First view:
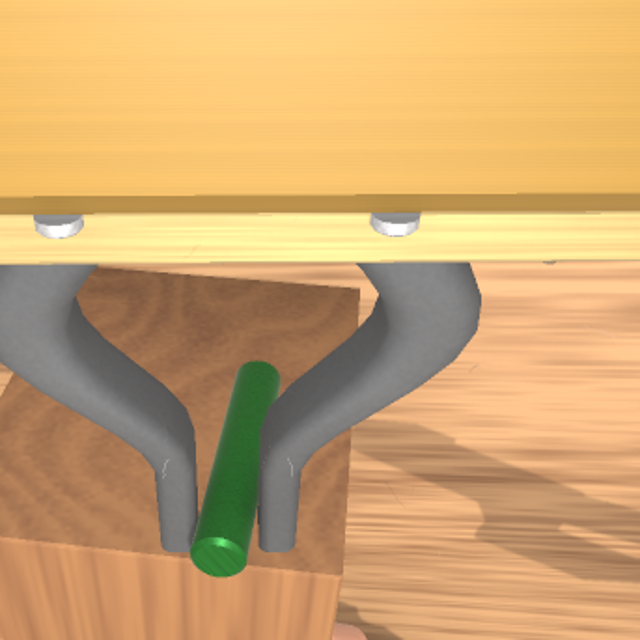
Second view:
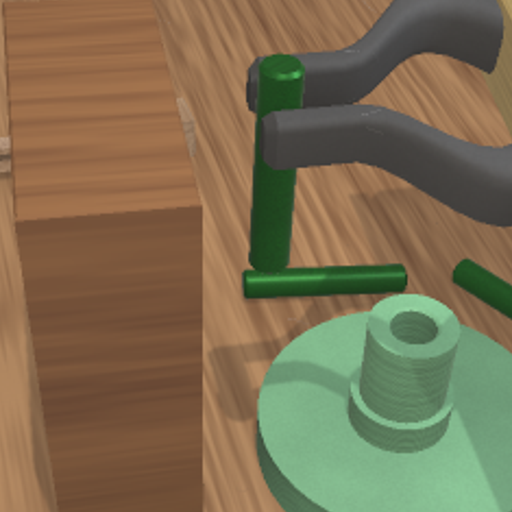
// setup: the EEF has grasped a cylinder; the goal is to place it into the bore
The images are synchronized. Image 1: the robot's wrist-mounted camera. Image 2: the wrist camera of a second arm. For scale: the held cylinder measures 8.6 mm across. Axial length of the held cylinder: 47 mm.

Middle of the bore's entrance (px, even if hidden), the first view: (285, 140)
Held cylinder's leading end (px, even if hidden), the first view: (258, 377)
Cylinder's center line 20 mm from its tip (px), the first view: (243, 444)
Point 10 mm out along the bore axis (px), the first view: (279, 163)
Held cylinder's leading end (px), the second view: (268, 263)
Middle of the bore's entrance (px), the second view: (414, 325)
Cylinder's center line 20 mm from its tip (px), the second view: (273, 186)
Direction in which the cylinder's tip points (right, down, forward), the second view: [-0.07, 0.73, 0.68]
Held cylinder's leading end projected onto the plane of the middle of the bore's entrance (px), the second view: (264, 339)
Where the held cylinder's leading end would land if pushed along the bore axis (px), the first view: (271, 313)
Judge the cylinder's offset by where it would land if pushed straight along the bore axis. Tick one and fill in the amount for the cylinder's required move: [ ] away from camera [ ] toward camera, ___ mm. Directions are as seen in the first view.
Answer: Toward camera, 35 mm
